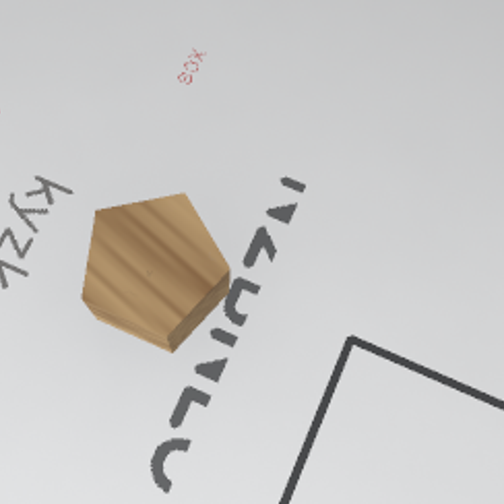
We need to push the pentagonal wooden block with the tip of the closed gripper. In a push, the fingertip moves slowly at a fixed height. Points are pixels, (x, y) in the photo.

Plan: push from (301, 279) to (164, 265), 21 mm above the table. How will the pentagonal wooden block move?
It slides along with almost no turn.
